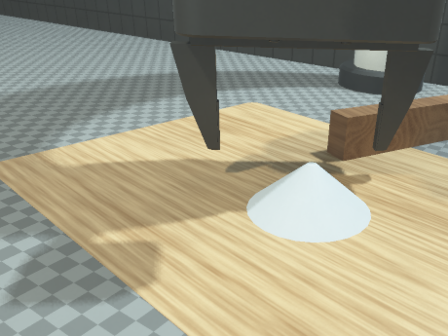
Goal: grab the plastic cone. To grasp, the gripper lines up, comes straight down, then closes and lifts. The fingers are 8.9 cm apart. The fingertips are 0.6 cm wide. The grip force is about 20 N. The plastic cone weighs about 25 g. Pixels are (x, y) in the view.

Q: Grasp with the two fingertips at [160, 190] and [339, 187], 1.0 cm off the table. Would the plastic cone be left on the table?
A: Yes.
